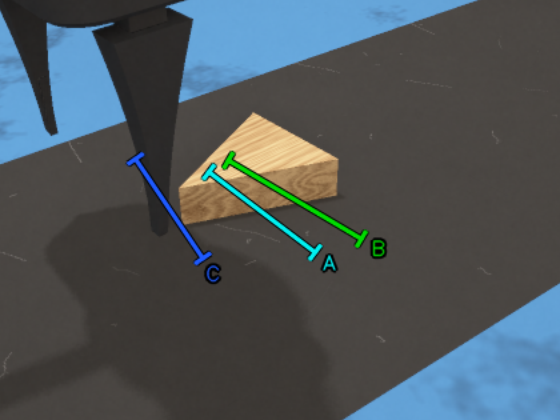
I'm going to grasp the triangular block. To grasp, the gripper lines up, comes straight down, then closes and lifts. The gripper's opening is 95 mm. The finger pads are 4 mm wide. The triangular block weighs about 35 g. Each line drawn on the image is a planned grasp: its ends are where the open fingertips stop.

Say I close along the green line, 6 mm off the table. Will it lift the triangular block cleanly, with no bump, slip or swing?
Yes.
